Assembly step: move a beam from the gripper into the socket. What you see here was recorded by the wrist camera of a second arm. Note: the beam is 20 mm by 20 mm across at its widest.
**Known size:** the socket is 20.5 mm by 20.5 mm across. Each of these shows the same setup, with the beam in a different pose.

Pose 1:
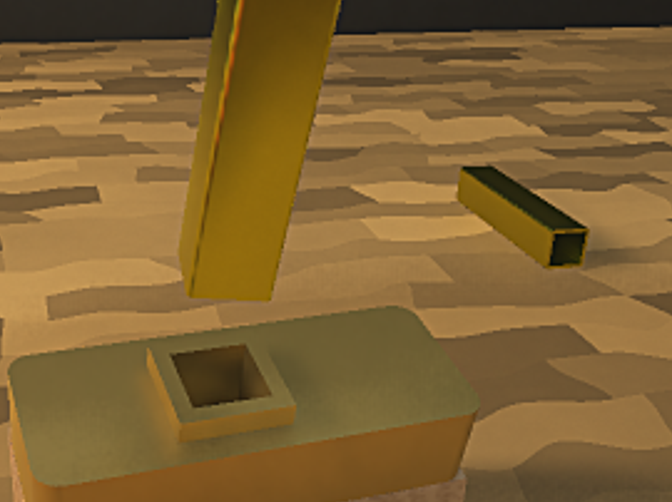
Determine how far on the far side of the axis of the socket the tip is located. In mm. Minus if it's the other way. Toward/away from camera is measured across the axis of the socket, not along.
3.8
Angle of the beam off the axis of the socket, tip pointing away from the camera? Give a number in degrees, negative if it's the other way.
-2
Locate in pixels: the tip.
[223, 274]
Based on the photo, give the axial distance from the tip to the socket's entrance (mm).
27.7 mm

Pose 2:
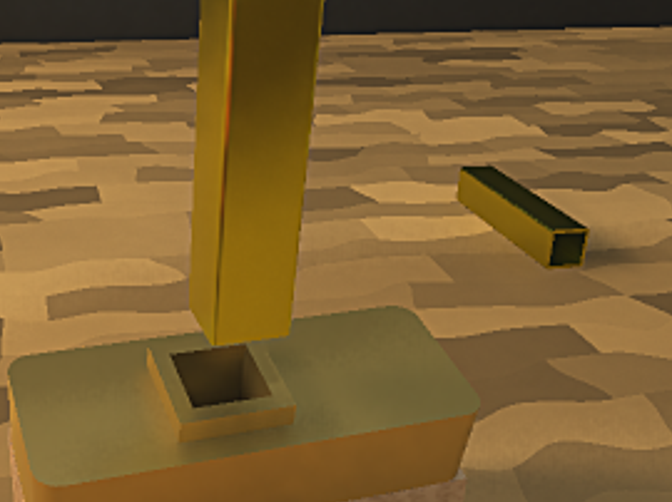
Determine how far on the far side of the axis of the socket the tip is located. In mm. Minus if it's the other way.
4.2
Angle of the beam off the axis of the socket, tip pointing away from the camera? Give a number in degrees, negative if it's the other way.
-6
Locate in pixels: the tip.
[238, 319]
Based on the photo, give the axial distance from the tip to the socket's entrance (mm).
14.7 mm

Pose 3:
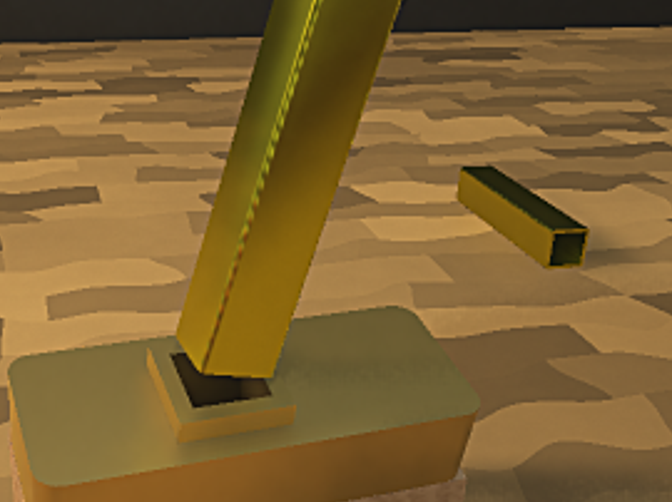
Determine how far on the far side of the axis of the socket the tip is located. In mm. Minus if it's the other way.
2.5
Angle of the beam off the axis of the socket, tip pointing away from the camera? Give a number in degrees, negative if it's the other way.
-15
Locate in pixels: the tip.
[222, 355]
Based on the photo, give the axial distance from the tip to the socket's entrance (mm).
4.2 mm

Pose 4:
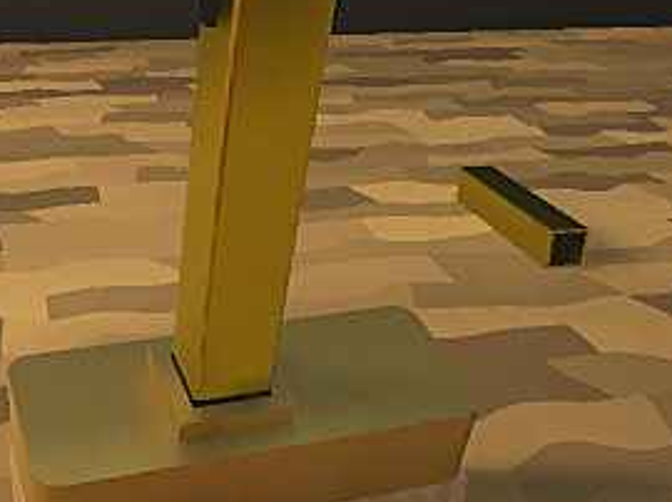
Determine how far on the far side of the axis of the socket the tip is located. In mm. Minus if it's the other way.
0.1
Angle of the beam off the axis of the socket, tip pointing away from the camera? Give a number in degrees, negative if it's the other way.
0
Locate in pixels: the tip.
[221, 368]
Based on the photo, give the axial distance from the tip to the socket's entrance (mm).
1.9 mm
